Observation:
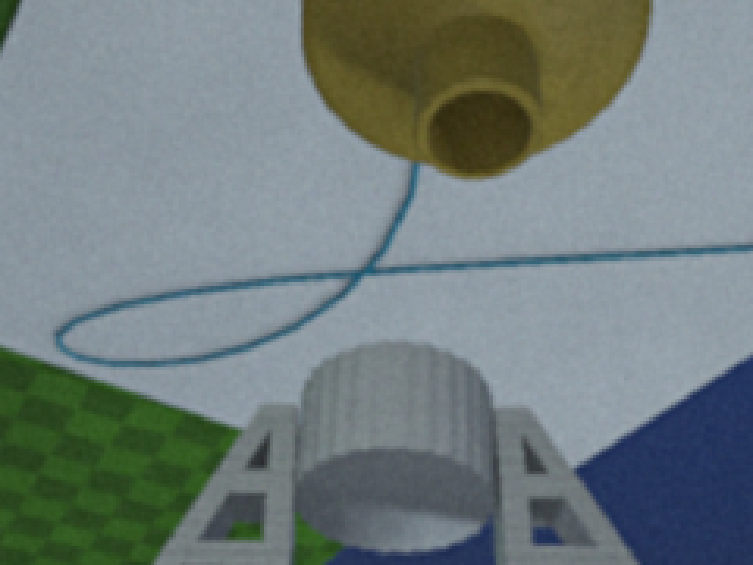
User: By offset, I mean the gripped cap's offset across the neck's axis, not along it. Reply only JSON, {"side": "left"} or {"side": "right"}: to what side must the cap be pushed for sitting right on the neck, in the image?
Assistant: {"side": "right"}
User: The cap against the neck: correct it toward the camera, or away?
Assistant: toward the camera
